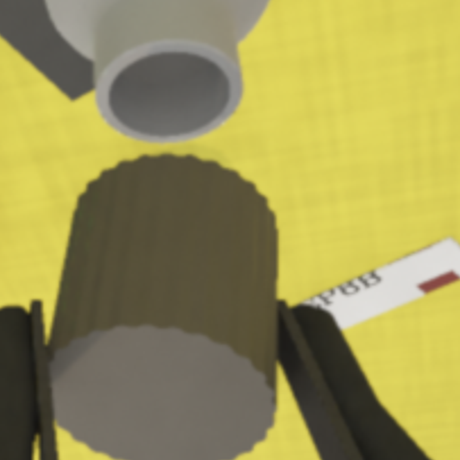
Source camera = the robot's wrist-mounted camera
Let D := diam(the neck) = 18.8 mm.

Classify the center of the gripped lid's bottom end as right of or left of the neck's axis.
left

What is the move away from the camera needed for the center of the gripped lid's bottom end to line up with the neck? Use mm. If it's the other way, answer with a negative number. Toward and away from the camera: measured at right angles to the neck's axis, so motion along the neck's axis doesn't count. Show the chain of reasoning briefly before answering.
Leading end at (173, 229), neck at (168, 95)
Gap along the axis ≈ 17.7 mm
Pushed straight on, it lands at (163, 123)
Its miss has a component of 26.5 px away from the camera
Scale that way ≈ 5.34 px/mm
Offset = 26.5 / 5.34 = 5.0 mm
Answer: -5.0

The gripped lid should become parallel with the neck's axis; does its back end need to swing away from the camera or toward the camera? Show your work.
Leading end at (173, 229)
20 mm back along its center line: (160, 358)
If it were straight, that would be at (186, 373)
The difference has a component of 13.6 px toward the camera
At about 4.8 px/mm, that's 13.6 / 4.8 = 2.8 mm
Its back end leans asin(2.8 / 20) = 8° that way, so its leading end points away from the camera
Answer: away

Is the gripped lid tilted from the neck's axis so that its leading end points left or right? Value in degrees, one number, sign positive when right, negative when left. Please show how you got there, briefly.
Leading end at (173, 229)
20 mm back along its center line: (160, 358)
If it were straight, that would be at (186, 373)
The difference has a component of 24.5 px left
At about 9.3 px/mm, that's 24.5 / 9.3 = 2.6 mm
Its back end leans asin(2.6 / 20) = 7° that way, so its leading end points right
Answer: 7
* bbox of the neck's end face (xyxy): [95, 41, 243, 145]
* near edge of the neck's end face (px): (164, 42)
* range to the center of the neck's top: 14.7 cm
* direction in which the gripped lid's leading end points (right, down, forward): [0.20, -0.67, 0.72]
